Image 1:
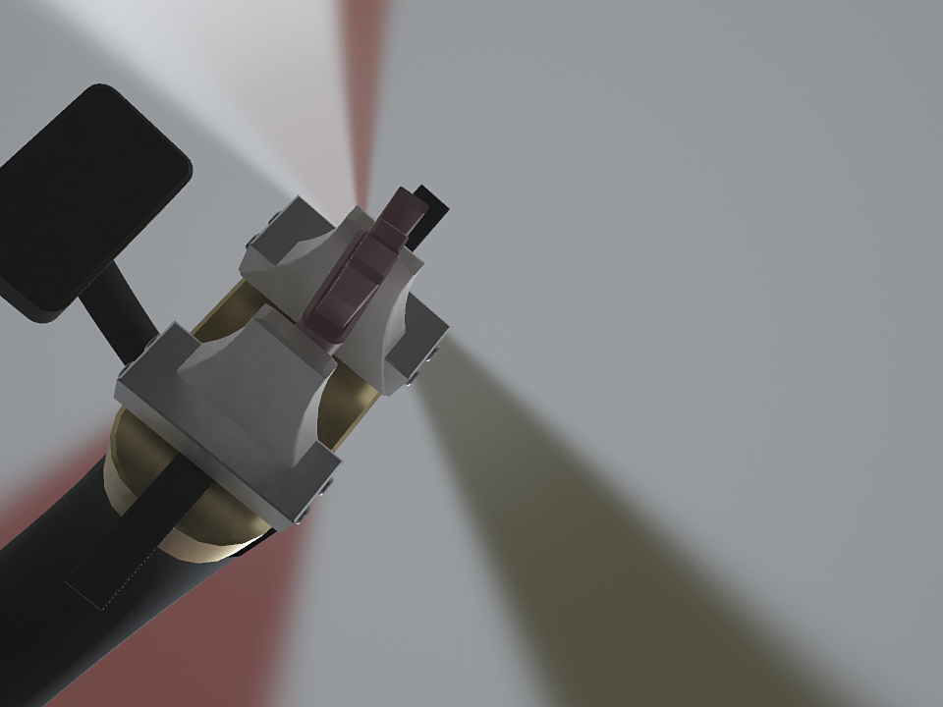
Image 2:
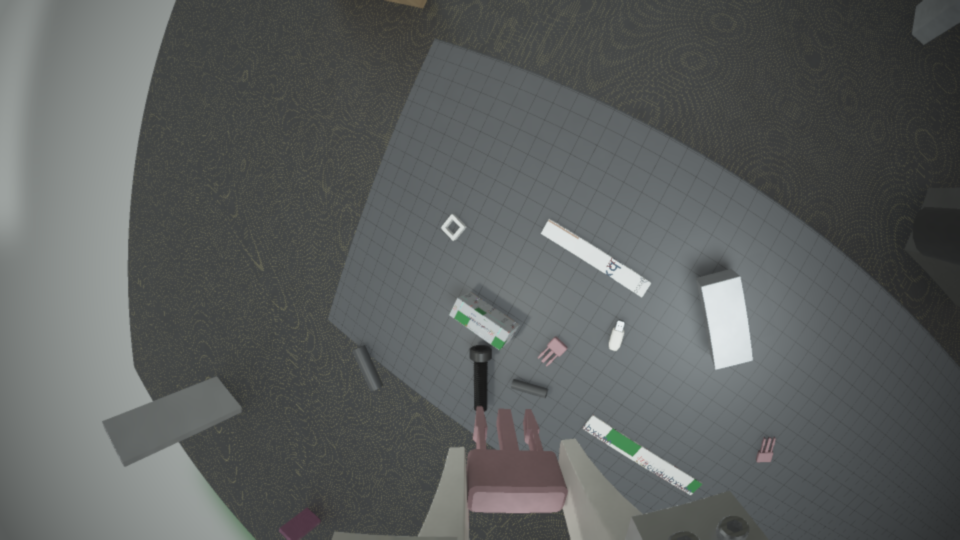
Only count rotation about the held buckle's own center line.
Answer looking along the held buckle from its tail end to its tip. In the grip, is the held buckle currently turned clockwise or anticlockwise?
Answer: Clockwise

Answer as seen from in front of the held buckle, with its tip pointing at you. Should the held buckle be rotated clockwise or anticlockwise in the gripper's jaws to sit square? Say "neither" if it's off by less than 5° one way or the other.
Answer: Clockwise

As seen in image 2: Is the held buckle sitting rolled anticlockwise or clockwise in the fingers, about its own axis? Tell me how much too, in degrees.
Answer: Clockwise, 7°
